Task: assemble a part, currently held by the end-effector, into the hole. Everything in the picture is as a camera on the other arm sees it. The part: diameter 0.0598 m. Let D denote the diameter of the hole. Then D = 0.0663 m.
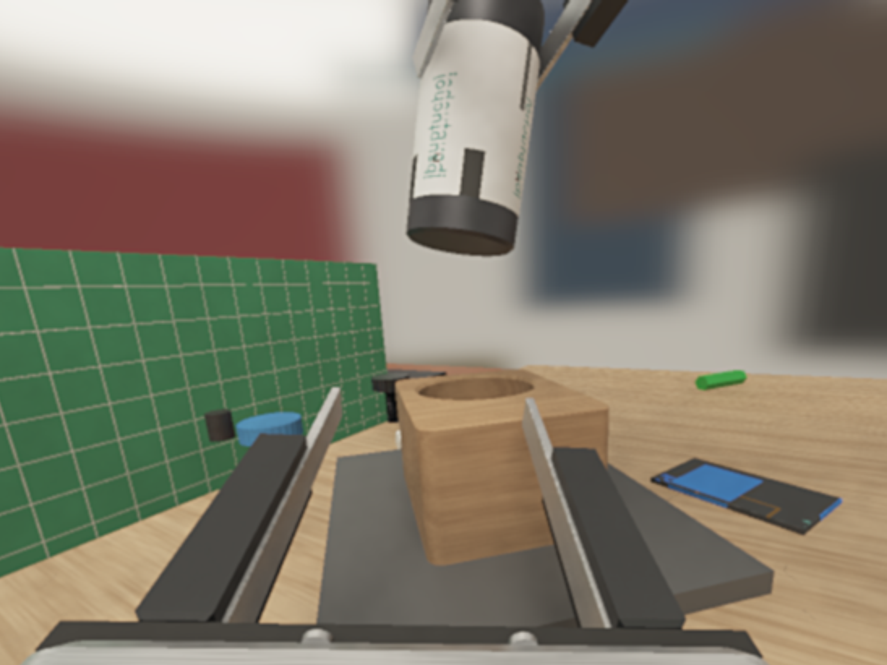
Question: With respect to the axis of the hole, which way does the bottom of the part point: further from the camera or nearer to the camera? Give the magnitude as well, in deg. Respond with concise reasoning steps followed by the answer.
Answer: If it were straight, the part would be seen about 96° from end-on
It's seen about 101° from end-on
Its tail end leans 101 - 96 = 5° further from the camera, so its bottom points nearer to the camera
Answer: Nearer, 5°

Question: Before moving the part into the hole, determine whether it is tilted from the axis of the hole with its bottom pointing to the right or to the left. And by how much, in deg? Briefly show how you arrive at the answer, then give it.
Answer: Bottom at [459, 245]
50 mm back along its center line: [471, 148]
If it were straight, that would be at [454, 144]
The difference has a component of 16.5 px to the right
At about 1.9 px/mm, that's 16.5 / 1.9 = 8.7 mm
Its tail end leans asin(8.7 / 50) = 10° that way, so its bottom points to the left
Answer: Left, 10°

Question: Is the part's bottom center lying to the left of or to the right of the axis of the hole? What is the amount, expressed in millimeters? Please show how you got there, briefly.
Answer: Bottom at [459, 245], hole at [475, 385]
Gap along the axis ≈ 77.0 mm
Pushed straight in, it lands at [467, 383]
Its miss has a component of 8.6 px to the left
Scale that way ≈ 1.72 px/mm
Offset = 8.6 / 1.72 = 5.0 mm
Answer: Left, 5.0 mm
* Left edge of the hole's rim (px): [418, 388]
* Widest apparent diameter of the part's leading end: 102 px
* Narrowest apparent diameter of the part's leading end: 20 px
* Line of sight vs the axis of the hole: 78°
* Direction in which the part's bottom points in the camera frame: [-0.12, 0.98, 0.15]
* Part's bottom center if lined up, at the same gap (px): [469, 243]
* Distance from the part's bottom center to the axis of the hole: 9.7 mm
